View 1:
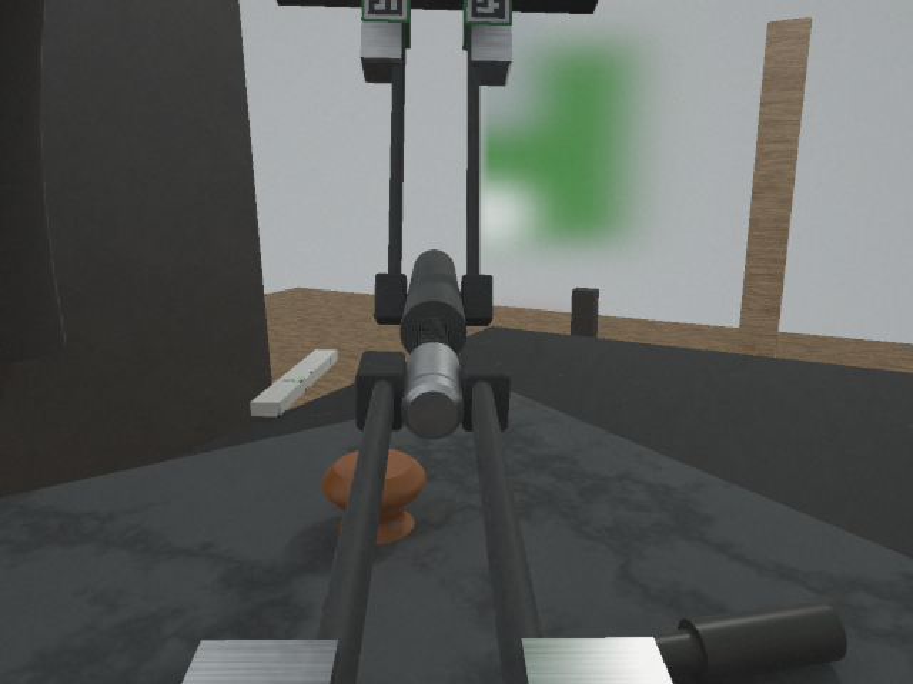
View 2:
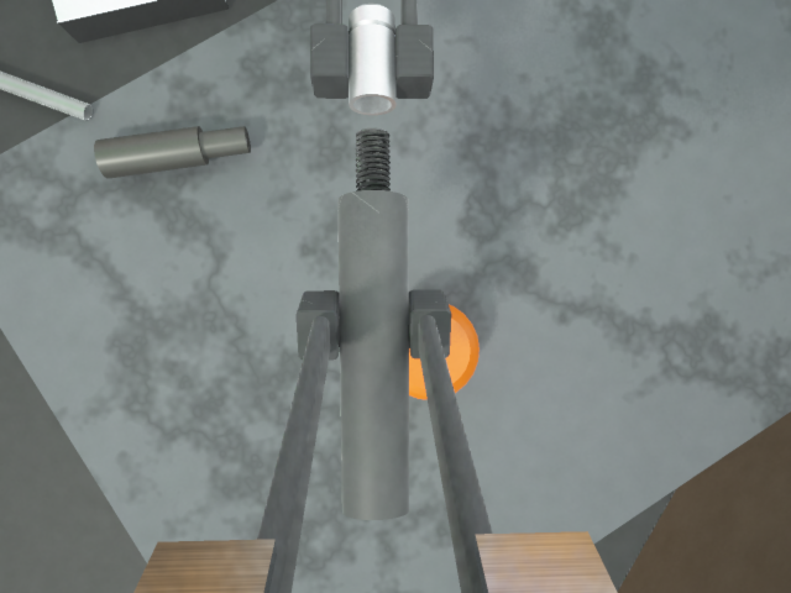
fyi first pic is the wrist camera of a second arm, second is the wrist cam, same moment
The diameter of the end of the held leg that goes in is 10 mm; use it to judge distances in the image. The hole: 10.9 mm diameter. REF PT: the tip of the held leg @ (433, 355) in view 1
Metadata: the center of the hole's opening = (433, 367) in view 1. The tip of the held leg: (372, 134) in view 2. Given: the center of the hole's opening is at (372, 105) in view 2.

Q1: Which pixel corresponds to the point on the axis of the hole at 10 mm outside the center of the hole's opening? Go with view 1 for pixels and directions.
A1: (433, 354)
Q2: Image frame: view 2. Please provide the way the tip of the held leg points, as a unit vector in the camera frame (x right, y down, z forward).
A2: [-0.01, -0.99, 0.12]
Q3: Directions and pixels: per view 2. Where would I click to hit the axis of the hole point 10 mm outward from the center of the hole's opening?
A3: (372, 138)
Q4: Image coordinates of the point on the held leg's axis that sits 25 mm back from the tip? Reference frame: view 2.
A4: (373, 219)
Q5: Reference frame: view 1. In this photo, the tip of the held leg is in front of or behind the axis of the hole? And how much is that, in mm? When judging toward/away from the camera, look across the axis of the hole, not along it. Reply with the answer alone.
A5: 0 mm
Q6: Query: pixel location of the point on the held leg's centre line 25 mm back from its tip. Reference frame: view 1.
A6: (433, 327)
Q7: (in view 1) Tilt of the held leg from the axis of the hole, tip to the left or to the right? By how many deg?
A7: 0 deg
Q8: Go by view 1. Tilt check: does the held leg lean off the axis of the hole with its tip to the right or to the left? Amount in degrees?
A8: 0 deg
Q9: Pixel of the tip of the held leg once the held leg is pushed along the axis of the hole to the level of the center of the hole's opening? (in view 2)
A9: (372, 105)
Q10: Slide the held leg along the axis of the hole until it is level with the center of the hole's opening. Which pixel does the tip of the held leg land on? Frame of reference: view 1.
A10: (433, 367)
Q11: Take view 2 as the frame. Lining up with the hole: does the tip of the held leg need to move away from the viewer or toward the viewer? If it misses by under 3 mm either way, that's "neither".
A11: neither
